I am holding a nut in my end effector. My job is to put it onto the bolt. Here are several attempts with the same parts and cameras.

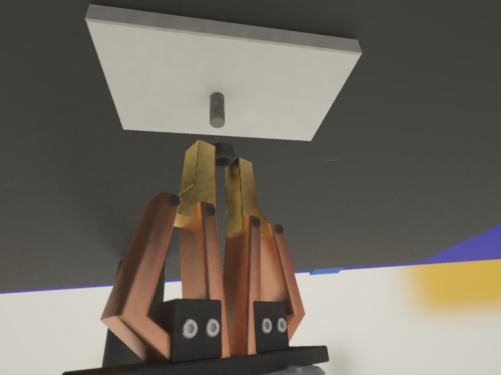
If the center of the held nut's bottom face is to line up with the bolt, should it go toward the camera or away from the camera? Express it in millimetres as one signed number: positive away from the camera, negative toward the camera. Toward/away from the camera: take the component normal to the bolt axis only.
-1.2
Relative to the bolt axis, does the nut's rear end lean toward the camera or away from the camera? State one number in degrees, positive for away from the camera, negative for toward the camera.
5.3
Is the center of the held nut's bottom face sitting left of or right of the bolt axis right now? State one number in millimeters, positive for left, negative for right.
-0.8

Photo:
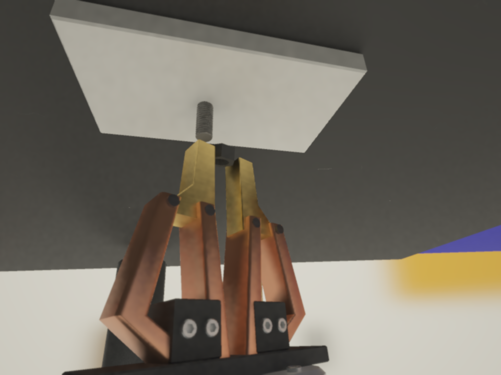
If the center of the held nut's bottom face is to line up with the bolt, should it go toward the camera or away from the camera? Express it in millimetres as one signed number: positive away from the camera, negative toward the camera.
-6.8
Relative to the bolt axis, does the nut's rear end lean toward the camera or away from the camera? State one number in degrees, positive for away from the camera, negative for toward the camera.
9.2
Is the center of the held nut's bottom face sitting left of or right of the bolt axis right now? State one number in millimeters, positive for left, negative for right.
-8.0

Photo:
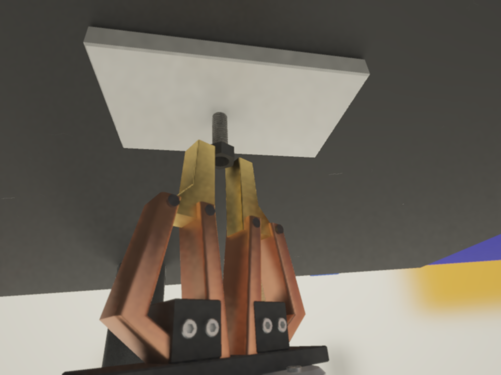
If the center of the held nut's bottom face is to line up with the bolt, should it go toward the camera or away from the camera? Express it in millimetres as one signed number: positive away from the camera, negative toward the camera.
0.0
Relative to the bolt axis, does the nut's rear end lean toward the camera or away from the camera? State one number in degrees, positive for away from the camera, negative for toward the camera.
0.0
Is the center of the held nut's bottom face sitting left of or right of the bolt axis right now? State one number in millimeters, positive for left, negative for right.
0.0

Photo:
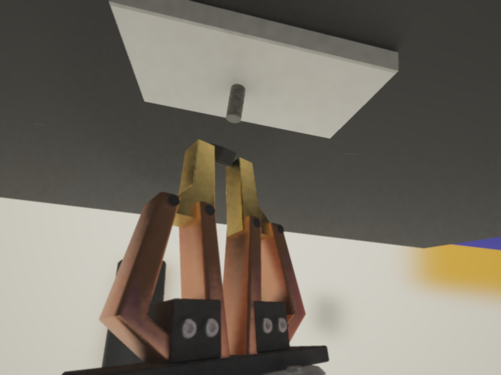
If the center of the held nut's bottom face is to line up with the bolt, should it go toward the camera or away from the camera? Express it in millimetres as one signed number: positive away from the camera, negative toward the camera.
1.5
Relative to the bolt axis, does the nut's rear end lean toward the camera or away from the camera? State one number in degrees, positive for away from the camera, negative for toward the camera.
16.5
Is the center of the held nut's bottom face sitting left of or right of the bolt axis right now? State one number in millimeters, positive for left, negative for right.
2.3

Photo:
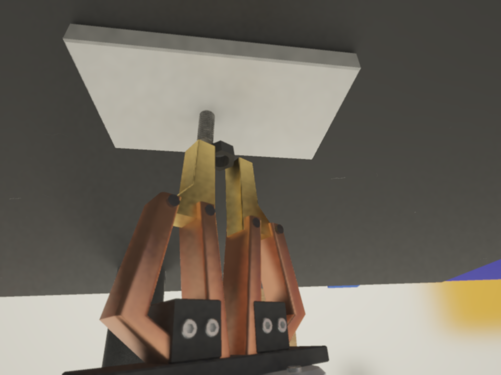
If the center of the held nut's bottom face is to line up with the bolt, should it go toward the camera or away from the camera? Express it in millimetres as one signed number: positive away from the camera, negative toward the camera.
-3.0
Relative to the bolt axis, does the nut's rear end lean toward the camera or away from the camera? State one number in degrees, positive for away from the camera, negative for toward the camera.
-7.6
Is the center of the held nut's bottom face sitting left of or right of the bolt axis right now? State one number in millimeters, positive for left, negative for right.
-7.1

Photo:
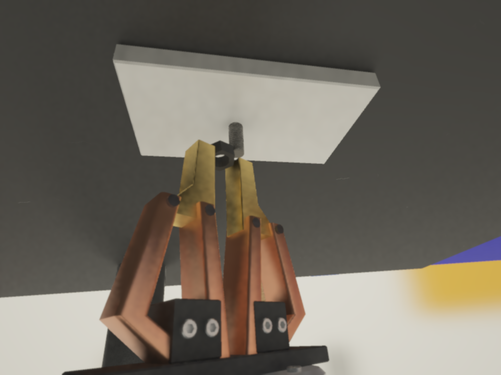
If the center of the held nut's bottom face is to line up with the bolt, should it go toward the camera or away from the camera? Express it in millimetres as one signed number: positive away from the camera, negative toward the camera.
6.5
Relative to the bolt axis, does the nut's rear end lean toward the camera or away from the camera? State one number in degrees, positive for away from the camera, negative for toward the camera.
-8.1
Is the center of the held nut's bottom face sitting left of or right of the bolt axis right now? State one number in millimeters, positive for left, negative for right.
8.9

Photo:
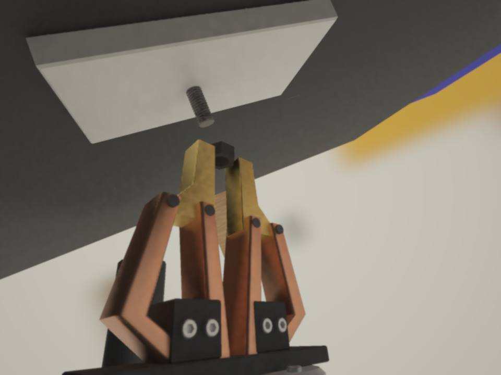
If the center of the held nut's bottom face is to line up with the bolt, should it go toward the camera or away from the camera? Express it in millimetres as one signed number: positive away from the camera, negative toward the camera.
-1.7
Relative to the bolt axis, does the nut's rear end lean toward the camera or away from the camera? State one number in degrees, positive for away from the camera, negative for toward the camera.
-23.2
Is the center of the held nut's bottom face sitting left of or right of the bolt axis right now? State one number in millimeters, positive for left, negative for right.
-1.1

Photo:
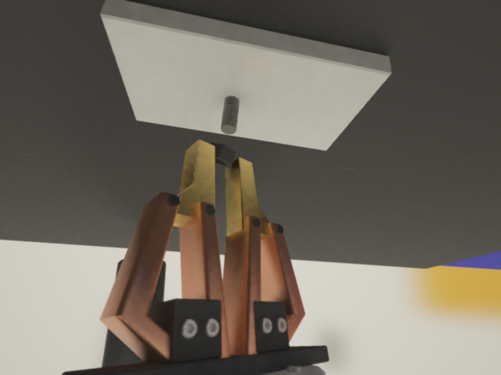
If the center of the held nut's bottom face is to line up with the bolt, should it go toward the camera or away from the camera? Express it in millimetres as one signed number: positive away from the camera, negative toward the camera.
-1.8
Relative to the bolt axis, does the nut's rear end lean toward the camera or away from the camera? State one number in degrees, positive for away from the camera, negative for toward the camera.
13.1
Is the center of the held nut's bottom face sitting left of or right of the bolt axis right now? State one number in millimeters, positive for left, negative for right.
1.2
